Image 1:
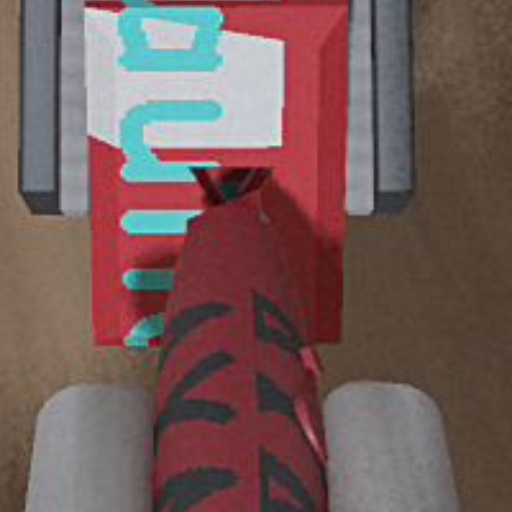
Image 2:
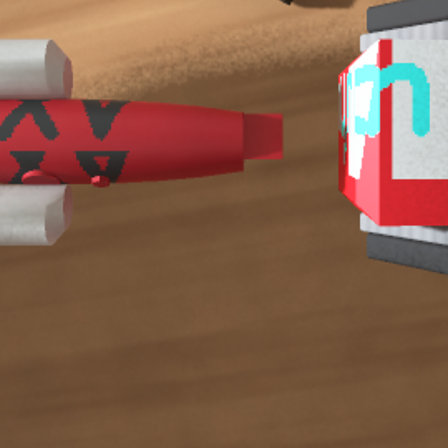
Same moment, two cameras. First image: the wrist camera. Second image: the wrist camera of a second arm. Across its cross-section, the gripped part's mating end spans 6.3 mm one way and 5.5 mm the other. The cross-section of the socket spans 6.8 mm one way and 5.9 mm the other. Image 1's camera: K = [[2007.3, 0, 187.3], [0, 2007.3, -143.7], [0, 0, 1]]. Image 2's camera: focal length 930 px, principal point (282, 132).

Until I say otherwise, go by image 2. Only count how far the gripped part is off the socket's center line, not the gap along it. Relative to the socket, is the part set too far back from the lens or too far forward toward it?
Too far forward toward the lens, 1.8 mm.

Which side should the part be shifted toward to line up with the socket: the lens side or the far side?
the far side

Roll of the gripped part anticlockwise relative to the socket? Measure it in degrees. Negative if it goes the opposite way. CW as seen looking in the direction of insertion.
25
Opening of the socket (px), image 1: (230, 190)
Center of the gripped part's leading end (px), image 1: (232, 221)
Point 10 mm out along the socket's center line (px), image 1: (232, 253)
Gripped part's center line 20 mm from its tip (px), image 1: (236, 369)
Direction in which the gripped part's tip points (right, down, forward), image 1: [0.01, -0.33, 0.95]
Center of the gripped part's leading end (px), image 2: (282, 141)
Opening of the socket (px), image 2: (346, 141)
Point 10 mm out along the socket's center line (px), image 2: (268, 141)
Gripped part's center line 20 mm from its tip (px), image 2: (125, 141)
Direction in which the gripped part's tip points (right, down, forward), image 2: [1.00, 0.00, 0.01]
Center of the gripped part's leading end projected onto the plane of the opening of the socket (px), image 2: (347, 141)
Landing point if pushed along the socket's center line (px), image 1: (231, 171)
